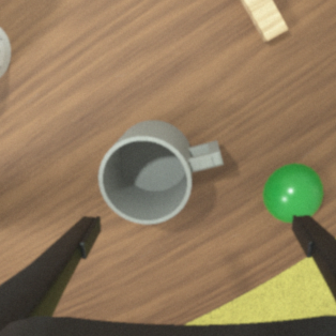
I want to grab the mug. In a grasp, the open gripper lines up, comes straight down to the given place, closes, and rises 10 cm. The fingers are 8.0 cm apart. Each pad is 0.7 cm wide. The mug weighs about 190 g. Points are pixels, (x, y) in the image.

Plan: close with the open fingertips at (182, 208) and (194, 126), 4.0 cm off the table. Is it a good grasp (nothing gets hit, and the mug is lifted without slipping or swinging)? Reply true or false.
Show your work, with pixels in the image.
Way in: clear.
The fingers overlap it by 3.5 cm from their tips.
Width at the pads: 4.3 cm
Once gripped, the pads press on it head-on.
Weight: about 190 g
Center of mass: (156, 165), 3.0 cm horizontally from the middle of where it's gripped
The pads can hold that.
Answer: true
